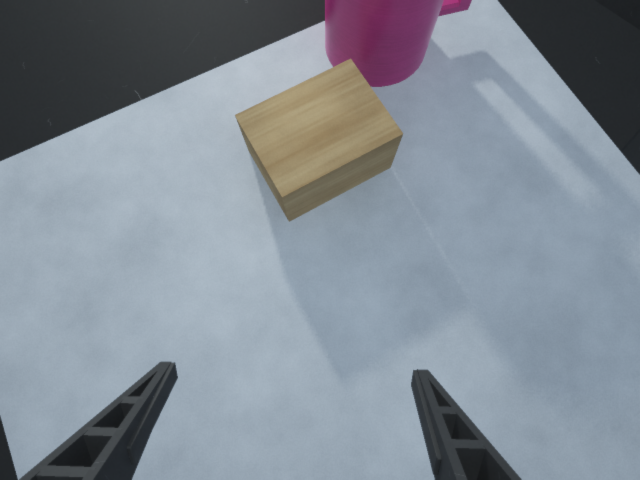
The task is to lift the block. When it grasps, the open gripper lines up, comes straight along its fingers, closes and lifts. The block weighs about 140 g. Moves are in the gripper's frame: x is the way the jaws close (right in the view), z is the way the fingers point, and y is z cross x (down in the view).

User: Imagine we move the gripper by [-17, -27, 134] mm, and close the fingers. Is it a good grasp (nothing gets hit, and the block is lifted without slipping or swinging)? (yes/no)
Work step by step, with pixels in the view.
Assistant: Open fingertips: [221, 181] and [348, 184]
Their height above the table: 28 mm
Way in: clear.
The fingers overlap it by 24 mm from their tips.
They meet a corner or a slope.
That's too steep for friction to hold.
Answer: no

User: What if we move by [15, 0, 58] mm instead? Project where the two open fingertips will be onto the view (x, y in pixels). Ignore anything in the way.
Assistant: [252, 282] and [420, 287]

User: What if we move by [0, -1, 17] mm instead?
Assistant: [192, 335] and [403, 342]

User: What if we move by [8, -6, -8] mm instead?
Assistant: [190, 375] and [445, 383]

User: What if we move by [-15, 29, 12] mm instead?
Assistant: [161, 402] and [360, 408]
